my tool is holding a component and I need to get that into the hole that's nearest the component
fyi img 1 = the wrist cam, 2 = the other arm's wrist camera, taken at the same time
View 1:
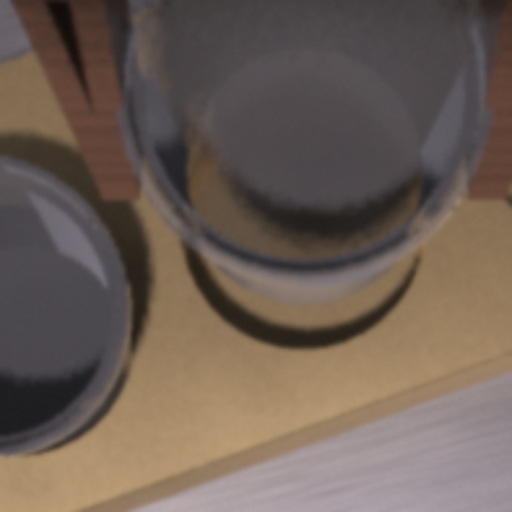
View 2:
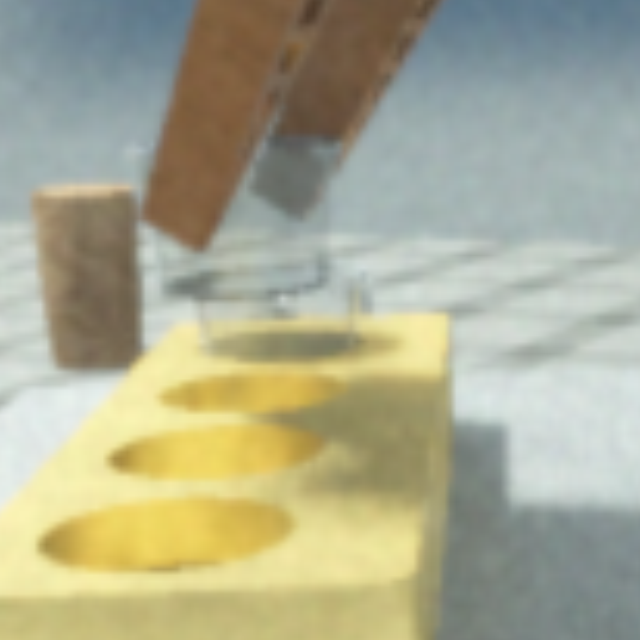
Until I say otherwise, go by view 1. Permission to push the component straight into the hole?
Yes. It's lined up and straight, so slide it straight in.
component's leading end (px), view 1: (305, 175)
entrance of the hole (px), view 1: (303, 223)
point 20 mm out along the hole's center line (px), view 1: (302, 167)
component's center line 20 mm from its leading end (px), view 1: (305, 100)
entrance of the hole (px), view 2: (252, 391)
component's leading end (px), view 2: (244, 286)
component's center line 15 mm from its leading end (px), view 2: (238, 194)
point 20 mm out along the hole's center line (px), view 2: (244, 272)
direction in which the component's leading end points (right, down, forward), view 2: [0.03, 0.97, 0.25]
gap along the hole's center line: 17.8 mm
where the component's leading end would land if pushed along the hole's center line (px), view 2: (251, 391)
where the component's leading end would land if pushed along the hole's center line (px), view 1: (304, 223)
